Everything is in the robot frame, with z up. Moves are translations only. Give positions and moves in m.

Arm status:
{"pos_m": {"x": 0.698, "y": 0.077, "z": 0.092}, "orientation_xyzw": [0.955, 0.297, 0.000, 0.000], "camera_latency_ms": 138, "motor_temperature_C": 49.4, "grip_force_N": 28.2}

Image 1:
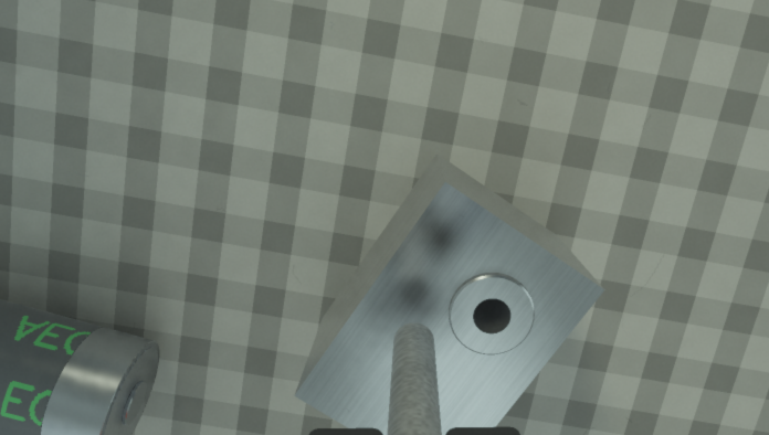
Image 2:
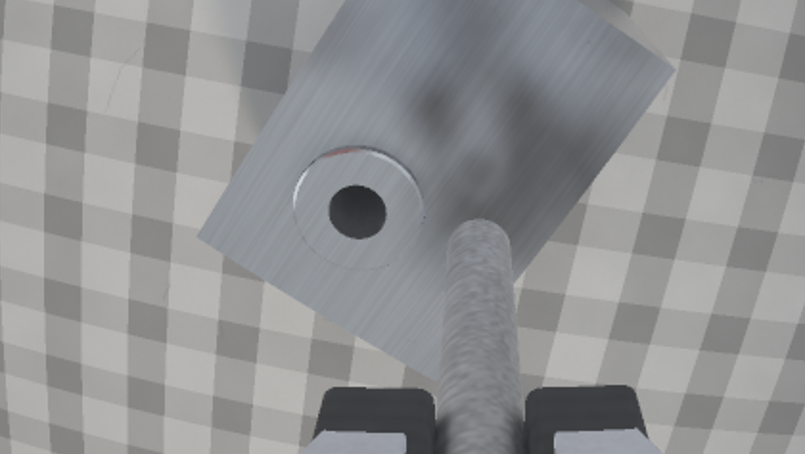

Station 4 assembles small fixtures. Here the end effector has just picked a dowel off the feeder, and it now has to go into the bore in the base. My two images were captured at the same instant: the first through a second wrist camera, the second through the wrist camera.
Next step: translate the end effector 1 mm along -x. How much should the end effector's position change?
{"x": -0.001, "y": 0.000, "z": 0.000}
